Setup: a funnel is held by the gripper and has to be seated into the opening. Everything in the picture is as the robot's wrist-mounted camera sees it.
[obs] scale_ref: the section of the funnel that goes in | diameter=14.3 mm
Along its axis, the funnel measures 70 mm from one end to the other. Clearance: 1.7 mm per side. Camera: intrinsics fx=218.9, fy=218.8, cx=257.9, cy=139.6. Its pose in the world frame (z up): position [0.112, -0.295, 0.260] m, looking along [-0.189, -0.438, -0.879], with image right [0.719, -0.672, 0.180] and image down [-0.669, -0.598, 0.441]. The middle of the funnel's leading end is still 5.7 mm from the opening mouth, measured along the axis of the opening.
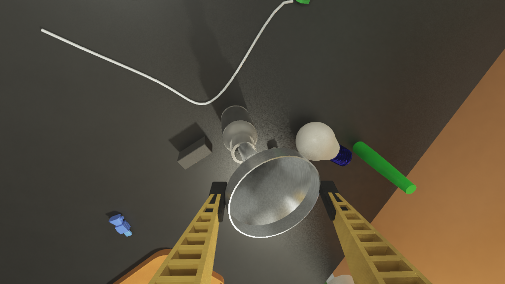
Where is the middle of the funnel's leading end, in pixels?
(244, 148)
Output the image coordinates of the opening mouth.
(244, 153)
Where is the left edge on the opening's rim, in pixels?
(234, 155)
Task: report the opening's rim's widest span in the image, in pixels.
19
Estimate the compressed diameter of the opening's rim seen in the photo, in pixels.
17
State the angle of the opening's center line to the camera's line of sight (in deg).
30.6
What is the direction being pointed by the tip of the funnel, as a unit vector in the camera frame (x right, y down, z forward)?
[-0.34, -0.41, 0.85]
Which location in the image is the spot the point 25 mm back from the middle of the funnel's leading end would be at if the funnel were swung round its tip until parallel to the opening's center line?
(248, 163)
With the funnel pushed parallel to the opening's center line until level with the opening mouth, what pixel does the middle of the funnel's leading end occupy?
(243, 145)
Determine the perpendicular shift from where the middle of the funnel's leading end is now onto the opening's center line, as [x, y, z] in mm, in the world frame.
[-5.5, -6.1, 0.0]
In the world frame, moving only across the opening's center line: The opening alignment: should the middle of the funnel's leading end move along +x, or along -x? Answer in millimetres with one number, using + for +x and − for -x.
-5
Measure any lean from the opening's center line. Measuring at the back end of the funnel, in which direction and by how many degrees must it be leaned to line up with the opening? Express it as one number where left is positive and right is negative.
+9.3°
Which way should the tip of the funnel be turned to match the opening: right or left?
Right
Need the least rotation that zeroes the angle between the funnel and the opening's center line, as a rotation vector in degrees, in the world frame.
[-6, -7, 0]
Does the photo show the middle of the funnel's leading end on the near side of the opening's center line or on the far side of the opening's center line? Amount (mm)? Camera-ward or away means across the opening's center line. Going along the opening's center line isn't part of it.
8 mm to the near side
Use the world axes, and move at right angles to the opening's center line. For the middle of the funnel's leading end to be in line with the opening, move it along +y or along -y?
-y
